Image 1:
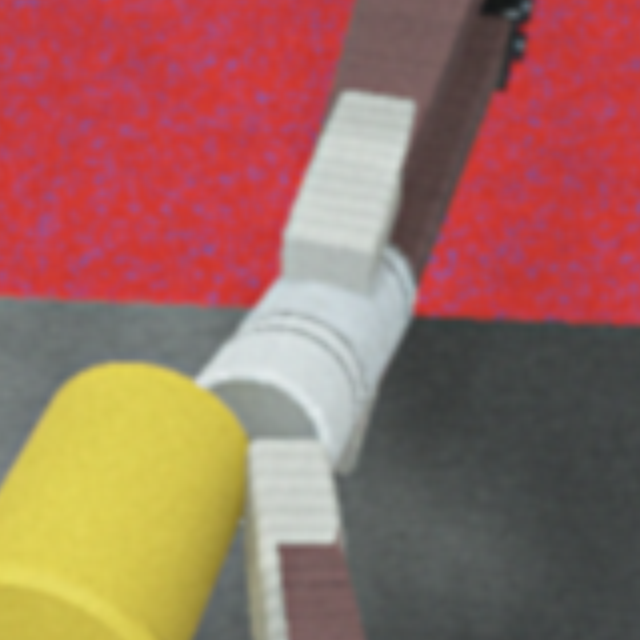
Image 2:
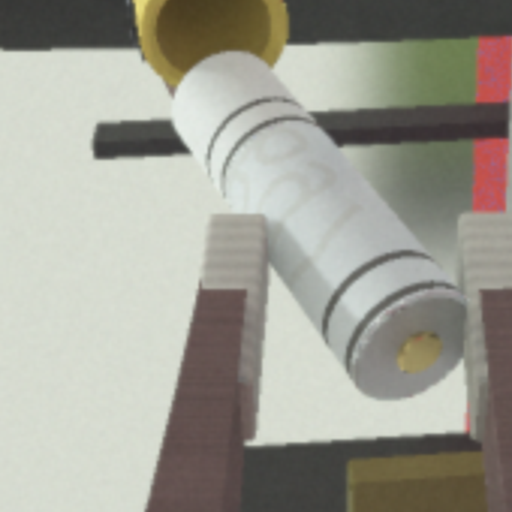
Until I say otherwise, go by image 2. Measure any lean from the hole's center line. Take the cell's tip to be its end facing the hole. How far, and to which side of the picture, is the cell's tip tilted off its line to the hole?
16° to the left

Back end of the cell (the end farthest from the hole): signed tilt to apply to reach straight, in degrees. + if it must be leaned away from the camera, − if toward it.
-2°

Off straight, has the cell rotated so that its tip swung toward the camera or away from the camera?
Toward the camera

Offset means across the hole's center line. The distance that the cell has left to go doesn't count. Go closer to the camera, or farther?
Closer.

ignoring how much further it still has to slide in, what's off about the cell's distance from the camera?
it's too far

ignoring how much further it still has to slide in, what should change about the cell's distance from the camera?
make it closer
